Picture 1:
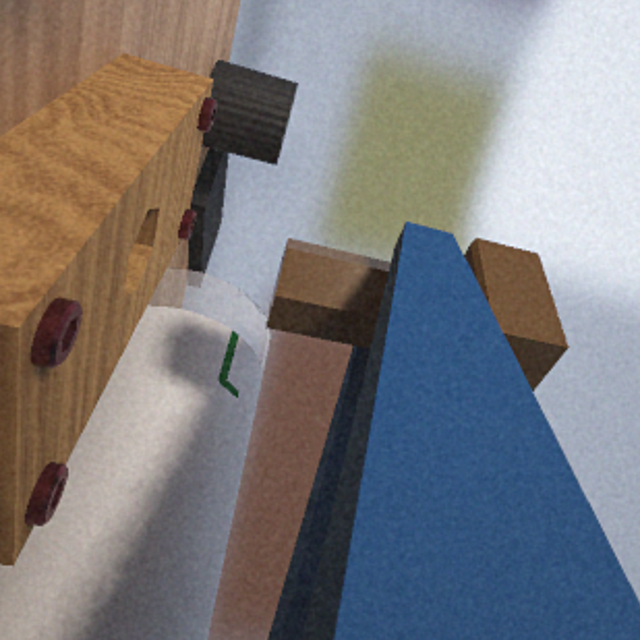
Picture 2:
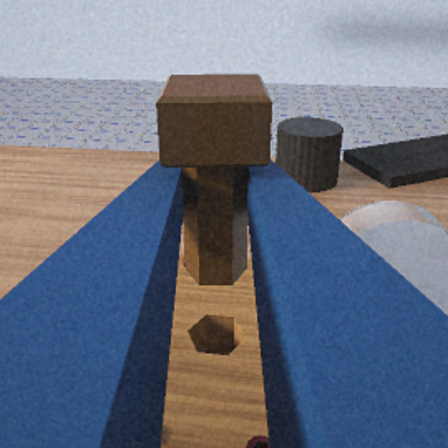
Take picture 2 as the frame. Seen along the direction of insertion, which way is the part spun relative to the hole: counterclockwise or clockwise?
It's spun counterclockwise.
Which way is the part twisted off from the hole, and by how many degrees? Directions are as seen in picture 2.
Counterclockwise, 8°
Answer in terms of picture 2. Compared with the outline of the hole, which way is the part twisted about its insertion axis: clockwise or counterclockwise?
It's twisted counterclockwise.
